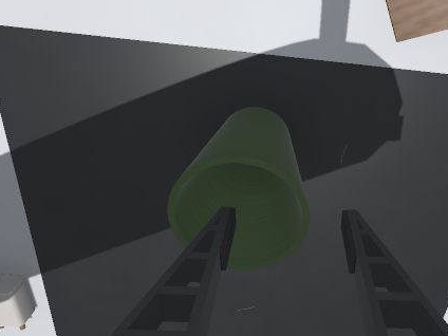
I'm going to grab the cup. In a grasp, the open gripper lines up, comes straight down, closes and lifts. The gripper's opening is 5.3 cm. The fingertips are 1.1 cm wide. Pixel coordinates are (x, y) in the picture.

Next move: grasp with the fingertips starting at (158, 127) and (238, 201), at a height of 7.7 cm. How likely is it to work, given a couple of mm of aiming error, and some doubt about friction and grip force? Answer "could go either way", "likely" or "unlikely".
likely
